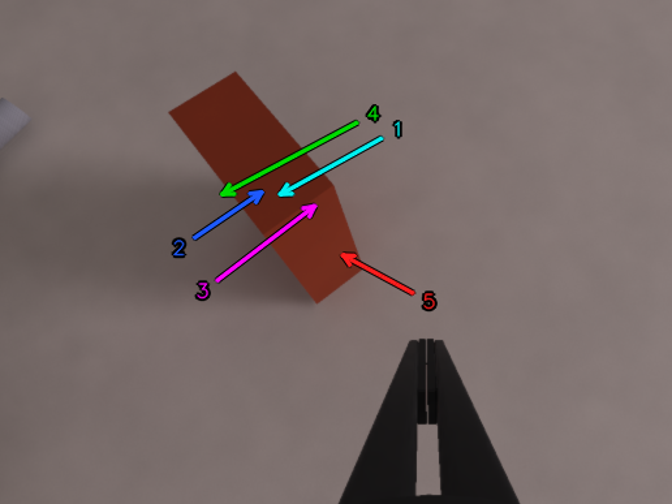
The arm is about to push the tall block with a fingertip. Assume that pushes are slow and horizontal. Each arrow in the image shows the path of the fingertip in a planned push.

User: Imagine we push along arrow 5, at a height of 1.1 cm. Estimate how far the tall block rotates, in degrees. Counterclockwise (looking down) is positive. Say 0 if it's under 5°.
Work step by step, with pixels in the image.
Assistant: The push goes from (412, 292) to (343, 255).
In the image, it goes mostly left.
The center of mass is at (281, 203). Projected to the push's height, it's at (299, 232).
The push's line passes through the center of mass.
Pushing left, through the center of mass, slides it with almost no turn.
Answer: 0
